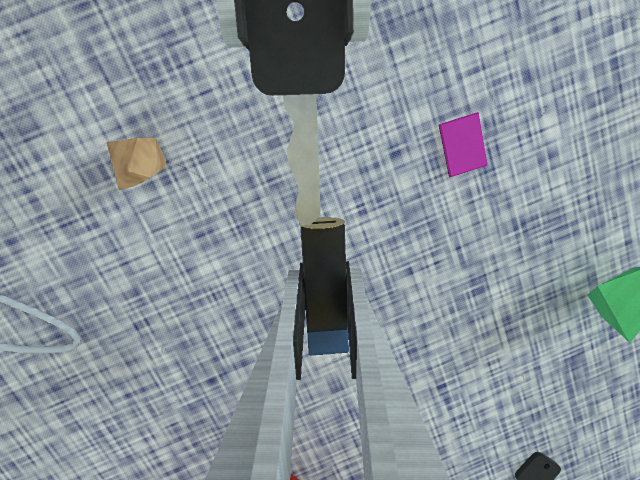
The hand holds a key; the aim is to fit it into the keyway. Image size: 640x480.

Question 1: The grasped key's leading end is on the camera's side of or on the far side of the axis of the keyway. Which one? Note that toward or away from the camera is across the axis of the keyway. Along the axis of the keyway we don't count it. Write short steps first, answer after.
Tip at (306, 223), keyway at (321, 222)
Gap along the axis ≈ 2.9 mm
Pushed straight in, it lands at (306, 234)
Its miss has a component of 10.6 px towards the camera
Scale that way ≈ 0.86 px/mm
Offset = 10.6 / 0.86 = 12.3 mm
=> camera's side

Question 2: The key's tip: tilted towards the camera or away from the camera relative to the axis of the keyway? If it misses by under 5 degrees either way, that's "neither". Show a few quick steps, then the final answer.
If it were straight, the key would be seen about 76° from end-on
It's seen about 69° from end-on
Its back end leans 76 - 69 = 7° towards the camera, so its tip points away from the camera
=> away

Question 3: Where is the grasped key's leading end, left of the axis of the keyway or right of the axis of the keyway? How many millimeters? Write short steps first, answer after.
Tip at (306, 223), keyway at (321, 222)
Gap along the axis ≈ 2.9 mm
Pushed straight in, it lands at (306, 234)
Its miss has a component of 15.8 px left
Scale that way ≈ 3.42 px/mm
Offset = 15.8 / 3.42 = 4.6 mm
=> 4.6 mm left

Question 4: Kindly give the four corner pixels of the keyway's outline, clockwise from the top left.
(307, 222), (335, 220), (336, 222), (307, 224)

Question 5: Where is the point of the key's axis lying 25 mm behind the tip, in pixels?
(301, 130)

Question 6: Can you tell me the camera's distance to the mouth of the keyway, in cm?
12.3 cm

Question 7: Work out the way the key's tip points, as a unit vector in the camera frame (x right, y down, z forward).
[0.03, 0.92, 0.40]
